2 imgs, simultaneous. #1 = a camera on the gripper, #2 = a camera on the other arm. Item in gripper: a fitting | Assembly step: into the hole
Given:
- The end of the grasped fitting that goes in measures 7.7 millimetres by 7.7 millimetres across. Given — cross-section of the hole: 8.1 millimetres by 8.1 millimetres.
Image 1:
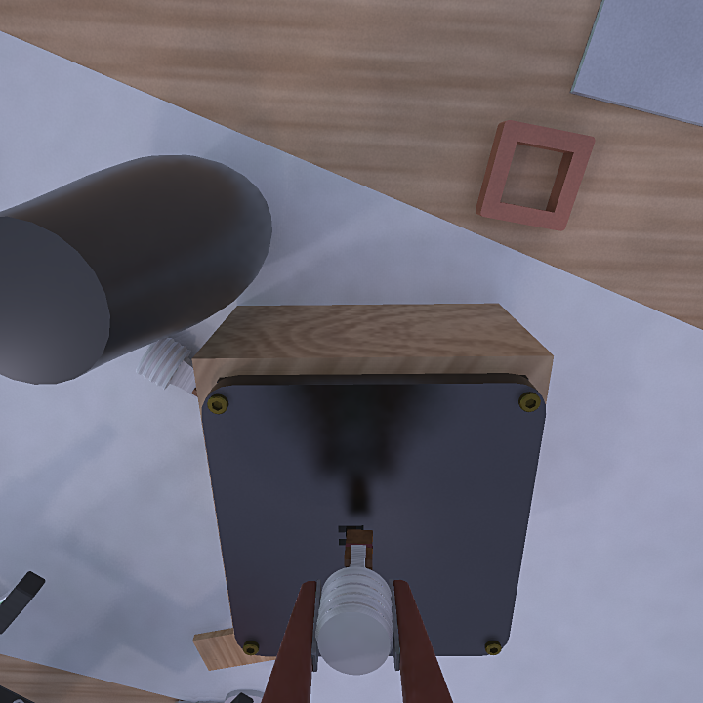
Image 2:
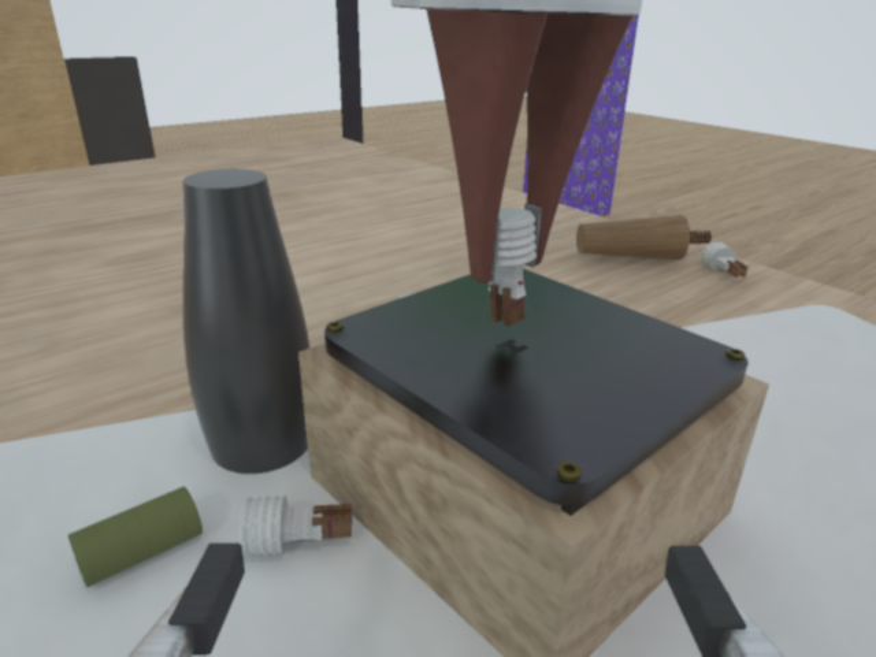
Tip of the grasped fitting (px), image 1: x=360, y=540
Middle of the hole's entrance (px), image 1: x=351, y=535
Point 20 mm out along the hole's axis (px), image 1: x=350, y=588
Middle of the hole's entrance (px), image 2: x=512, y=347
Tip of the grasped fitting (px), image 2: x=508, y=320
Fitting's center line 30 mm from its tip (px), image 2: x=504, y=232
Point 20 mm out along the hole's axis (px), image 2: x=516, y=291
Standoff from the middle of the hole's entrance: 7.1 mm
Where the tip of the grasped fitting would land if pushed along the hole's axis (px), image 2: x=506, y=339
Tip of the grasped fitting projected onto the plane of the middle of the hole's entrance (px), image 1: x=359, y=523
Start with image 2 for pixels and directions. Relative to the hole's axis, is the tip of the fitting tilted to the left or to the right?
Right
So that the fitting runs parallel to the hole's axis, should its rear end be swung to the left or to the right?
Right
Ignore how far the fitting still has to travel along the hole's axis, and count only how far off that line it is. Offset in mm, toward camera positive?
-5.3 mm
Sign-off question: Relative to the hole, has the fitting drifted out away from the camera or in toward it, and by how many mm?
Out away from the camera, 5.3 mm
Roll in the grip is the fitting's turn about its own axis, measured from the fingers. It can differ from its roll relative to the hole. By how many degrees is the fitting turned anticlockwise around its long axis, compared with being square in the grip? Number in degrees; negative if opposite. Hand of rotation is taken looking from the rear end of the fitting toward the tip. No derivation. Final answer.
0
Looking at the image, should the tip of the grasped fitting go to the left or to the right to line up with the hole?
Right
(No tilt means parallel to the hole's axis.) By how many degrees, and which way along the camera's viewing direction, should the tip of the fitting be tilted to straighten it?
2° away from the camera
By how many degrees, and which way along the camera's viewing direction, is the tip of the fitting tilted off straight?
2° toward the camera
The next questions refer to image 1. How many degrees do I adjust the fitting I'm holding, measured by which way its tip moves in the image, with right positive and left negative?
-3°
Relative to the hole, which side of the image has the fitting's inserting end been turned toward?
Right
